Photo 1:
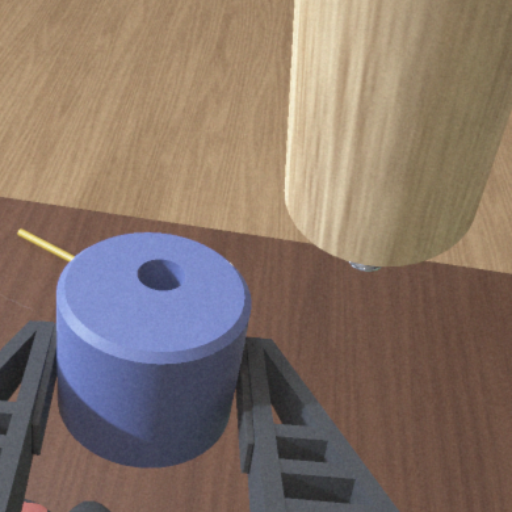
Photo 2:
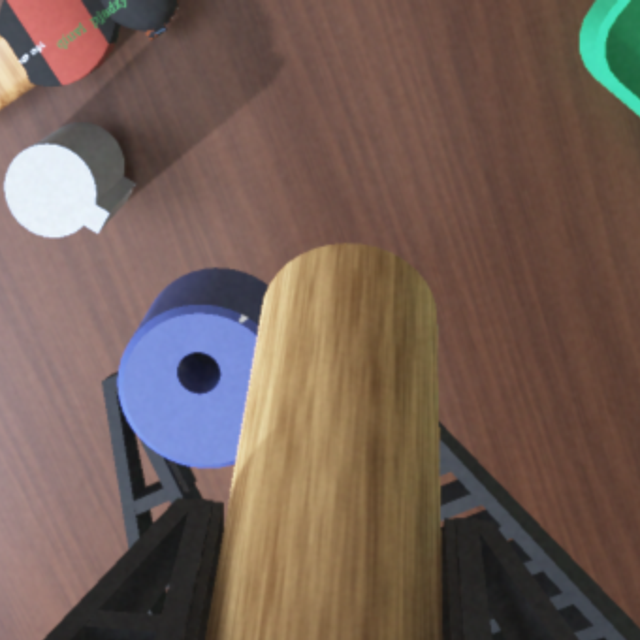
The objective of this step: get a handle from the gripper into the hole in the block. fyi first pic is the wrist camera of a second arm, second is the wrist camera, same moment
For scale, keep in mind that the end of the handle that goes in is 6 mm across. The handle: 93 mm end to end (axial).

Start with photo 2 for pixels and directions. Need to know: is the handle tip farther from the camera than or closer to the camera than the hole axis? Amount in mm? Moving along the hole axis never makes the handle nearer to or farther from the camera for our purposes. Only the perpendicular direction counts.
25 mm closer

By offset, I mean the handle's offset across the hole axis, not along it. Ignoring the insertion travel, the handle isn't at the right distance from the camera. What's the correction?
Move it farther from the camera.

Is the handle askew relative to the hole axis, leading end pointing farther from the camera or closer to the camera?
Closer

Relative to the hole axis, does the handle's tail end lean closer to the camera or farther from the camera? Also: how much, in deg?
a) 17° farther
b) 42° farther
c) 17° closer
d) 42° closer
a
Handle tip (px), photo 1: (366, 256)
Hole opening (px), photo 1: (161, 274)
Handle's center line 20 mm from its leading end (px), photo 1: (383, 166)
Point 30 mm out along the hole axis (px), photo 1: (179, 94)
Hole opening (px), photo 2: (198, 373)
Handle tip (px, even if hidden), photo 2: (352, 265)
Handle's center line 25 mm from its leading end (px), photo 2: (345, 360)
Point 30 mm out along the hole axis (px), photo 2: (170, 444)
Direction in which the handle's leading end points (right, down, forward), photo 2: [0.11, -0.65, 0.76]
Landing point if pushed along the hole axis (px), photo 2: (353, 261)
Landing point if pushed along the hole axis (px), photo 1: (363, 267)

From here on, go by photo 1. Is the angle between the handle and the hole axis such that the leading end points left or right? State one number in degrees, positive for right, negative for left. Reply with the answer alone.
6

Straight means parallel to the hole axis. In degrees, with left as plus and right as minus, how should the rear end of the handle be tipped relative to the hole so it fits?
-6°
